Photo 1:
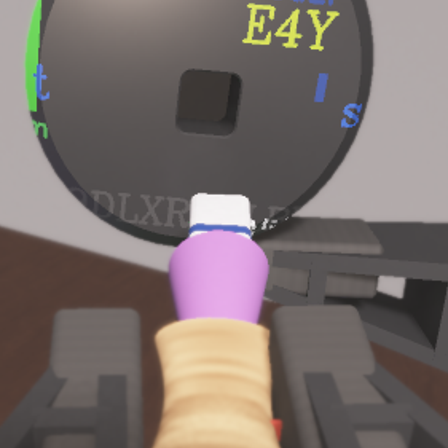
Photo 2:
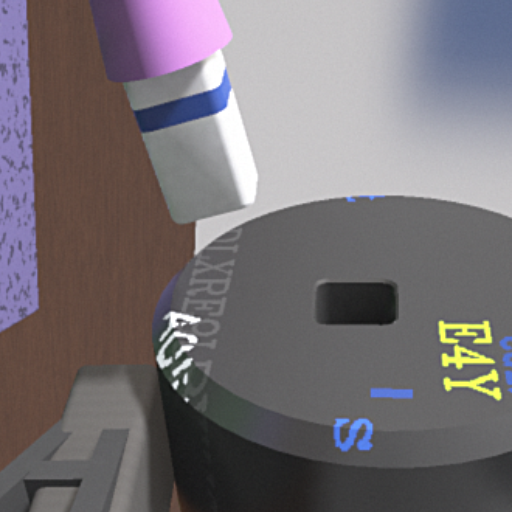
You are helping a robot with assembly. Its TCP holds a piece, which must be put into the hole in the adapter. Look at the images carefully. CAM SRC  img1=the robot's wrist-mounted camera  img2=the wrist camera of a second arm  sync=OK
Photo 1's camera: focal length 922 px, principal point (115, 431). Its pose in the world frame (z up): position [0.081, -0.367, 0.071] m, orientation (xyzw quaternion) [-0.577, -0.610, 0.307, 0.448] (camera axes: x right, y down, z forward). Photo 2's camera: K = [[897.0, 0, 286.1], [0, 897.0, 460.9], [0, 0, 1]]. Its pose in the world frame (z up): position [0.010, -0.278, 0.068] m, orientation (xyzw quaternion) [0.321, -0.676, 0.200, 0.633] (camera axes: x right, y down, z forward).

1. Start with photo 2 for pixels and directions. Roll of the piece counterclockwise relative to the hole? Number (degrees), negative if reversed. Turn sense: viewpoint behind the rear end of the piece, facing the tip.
4
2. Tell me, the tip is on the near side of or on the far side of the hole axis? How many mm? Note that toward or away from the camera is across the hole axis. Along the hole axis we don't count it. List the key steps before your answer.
Tip at (216, 200), hole at (355, 300)
Gap along the axis ≈ 10.7 mm
Pushed straight in, it lands at (226, 310)
Its miss has a component of 4.9 px to the near side
Scale that way ≈ 5.99 px/mm
Offset = 4.9 / 5.99 = 0.8 mm
=> Near side, 0.8 mm
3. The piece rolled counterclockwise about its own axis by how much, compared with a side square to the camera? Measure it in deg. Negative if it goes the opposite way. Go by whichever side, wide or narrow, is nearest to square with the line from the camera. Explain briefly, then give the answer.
Across its tip, its midline runs from (177, 210) to (256, 190)
Square to the camera, that would run from (176, 213) to (256, 187)
So it's rolled about 11° clockwise
=> -11
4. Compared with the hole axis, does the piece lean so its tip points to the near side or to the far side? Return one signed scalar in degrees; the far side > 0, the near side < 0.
-5
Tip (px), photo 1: (218, 220)
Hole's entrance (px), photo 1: (208, 104)
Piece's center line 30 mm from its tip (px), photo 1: (217, 370)
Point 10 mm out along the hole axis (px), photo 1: (215, 117)
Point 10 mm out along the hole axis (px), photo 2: (357, 198)
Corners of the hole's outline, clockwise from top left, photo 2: (316, 279), (395, 280), (396, 323), (312, 322)
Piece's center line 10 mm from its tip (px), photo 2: (176, 77)
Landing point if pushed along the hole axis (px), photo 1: (211, 198)
